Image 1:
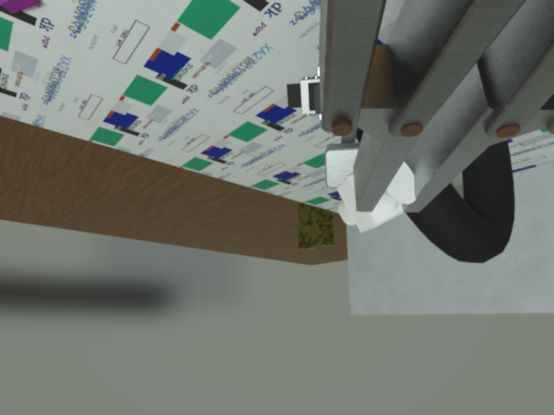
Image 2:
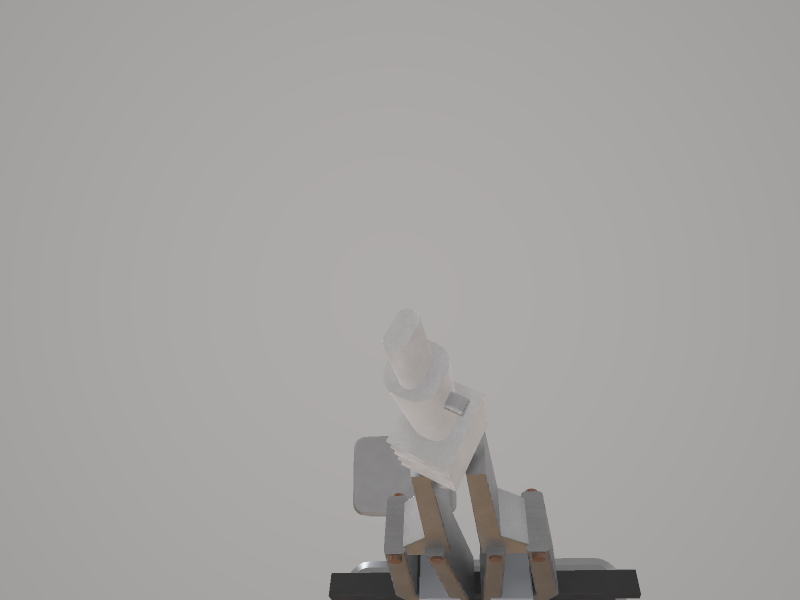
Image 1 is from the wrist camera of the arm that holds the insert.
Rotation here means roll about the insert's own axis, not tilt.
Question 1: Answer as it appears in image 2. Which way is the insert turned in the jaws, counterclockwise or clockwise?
clockwise
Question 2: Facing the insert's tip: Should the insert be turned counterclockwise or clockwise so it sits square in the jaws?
counterclockwise
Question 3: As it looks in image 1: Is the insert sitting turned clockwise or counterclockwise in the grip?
counterclockwise
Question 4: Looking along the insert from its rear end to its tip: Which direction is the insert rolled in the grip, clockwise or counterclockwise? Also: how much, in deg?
counterclockwise, 28.1°
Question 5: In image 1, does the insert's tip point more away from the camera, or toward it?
away
